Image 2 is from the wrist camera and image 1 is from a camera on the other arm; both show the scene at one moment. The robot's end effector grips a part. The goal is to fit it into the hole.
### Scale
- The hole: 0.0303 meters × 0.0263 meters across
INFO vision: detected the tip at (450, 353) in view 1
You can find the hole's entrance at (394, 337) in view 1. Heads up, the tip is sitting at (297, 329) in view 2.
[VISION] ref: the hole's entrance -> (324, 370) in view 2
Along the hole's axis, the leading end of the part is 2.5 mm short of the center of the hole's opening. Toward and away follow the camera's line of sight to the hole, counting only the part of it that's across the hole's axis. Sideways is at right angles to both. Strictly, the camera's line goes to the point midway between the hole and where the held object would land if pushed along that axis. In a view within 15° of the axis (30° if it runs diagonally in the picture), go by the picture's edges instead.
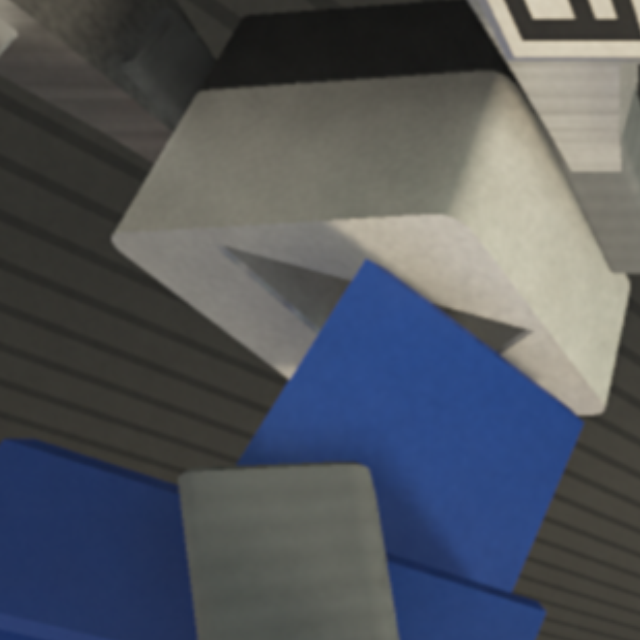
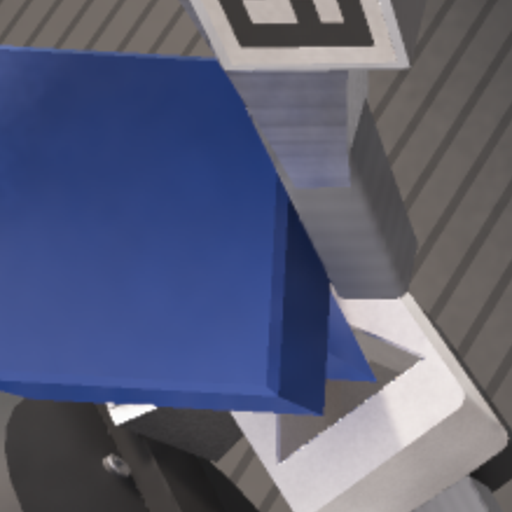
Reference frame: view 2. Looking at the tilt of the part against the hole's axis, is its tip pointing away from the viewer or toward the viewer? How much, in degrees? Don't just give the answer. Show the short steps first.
Tip at (297, 329)
30 mm back along its center line: (193, 264)
If it were straight, that would be at (173, 234)
The difference has a component of 31.6 px toward the viewer
At about 6.39 px/mm, that's 31.6 / 6.39 = 4.9 mm
Its rear end leans asin(4.9 / 30) = 9° that way, so its tip points away from the viewer
Answer: 9 degrees away
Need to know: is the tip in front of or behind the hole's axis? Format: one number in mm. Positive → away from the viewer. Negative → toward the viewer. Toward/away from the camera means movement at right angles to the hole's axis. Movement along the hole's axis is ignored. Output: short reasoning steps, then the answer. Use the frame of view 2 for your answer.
View 2: tip at (297, 329), hole at (324, 370)
View 1: tip at (450, 353), hole at (394, 337)
Let g be the gap along the axis, d the offset away from view 2's camera, and s the offset downward in view 2
s ≈ -2.9 mm
In view 2 it looks 7.2 mm out along the axis: 0.59 g + 0.81 d + 0.01 s = 7.2
In view 1 it looks -0.7 mm out along the axis: 0.84 g - 0.49 d - 0.24 s = -0.7
Solving: g = 2.5 mm, d = 7.1 mm
Answer: 7.1
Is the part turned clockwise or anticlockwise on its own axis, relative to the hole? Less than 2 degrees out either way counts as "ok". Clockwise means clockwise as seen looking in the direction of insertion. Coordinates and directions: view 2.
clockwise
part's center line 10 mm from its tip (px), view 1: (415, 419)
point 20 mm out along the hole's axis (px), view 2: (254, 319)
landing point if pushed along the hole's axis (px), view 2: (305, 335)
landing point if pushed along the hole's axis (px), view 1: (455, 338)
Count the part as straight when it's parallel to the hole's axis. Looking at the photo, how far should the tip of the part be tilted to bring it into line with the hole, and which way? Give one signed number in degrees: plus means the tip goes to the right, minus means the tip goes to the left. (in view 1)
-7°
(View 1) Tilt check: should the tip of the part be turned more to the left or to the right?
left
